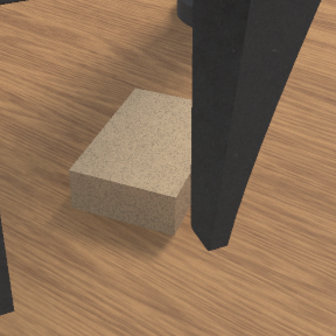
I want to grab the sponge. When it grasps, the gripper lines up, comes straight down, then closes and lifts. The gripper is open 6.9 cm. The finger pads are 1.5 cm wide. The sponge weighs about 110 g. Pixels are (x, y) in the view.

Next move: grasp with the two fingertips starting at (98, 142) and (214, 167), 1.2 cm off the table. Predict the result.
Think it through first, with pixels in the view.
Way in: clear.
The fingers overlap it by 1.3 cm from their tips.
Width at the pads: 5.8 cm
Once gripped, the pads press on it head-on.
Weight: about 110 g
Center of mass: (153, 155), 0.2 cm horizontally from the middle of where it's gripped
The pads can hold that.
Answer: It's held firmly, and lifts cleanly.
